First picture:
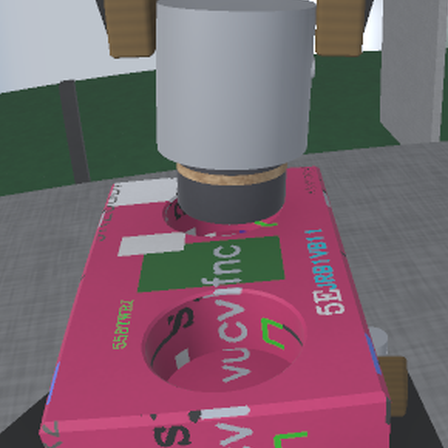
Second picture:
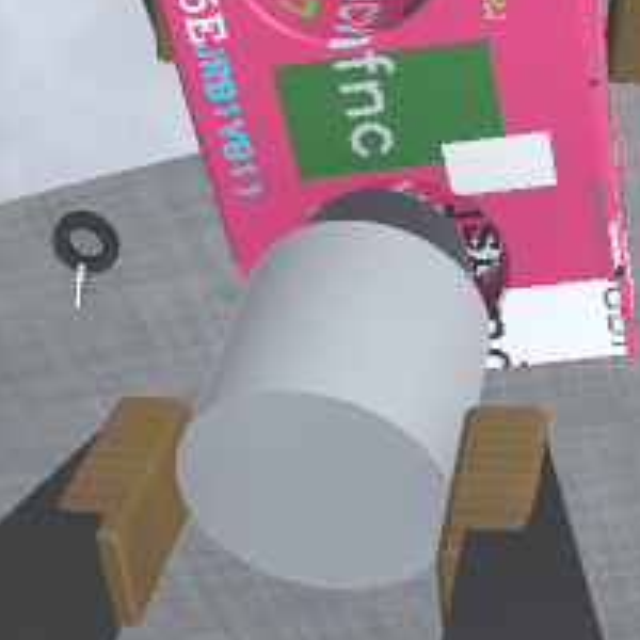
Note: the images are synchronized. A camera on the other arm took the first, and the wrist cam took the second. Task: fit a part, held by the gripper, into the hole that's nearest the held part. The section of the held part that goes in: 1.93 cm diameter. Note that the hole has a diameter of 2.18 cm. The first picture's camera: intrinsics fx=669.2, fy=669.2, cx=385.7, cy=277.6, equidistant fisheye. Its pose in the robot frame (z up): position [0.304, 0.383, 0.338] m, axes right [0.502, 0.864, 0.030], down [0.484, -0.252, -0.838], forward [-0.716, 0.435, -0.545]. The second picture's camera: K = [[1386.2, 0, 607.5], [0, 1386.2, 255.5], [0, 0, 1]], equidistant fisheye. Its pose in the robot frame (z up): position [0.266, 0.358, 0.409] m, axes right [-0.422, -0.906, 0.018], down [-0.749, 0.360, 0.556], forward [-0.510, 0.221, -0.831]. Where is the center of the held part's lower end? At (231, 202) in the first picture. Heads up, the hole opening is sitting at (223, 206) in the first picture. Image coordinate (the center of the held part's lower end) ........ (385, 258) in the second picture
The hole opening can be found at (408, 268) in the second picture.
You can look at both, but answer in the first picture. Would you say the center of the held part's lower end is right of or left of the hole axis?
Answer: Right

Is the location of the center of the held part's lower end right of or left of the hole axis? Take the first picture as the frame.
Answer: Right

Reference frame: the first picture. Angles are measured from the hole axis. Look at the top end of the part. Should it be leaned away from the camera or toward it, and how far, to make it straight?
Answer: Toward the camera, 2 degrees

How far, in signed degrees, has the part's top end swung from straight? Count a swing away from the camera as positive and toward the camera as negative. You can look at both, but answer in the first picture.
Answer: +2°

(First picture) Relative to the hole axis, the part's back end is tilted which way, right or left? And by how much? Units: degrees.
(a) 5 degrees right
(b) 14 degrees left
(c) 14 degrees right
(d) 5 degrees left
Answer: a

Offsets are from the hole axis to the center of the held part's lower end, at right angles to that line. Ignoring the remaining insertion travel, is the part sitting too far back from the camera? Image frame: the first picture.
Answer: No.

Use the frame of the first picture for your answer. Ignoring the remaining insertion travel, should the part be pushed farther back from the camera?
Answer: Yes.
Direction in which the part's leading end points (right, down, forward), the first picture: [-0.10, 0.86, 0.49]
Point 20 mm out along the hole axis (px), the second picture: (388, 382)
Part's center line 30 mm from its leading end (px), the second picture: (326, 453)
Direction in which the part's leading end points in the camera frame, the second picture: [0.06, -0.60, 0.80]
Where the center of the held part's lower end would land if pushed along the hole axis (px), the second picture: (387, 247)
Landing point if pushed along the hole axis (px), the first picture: (232, 212)
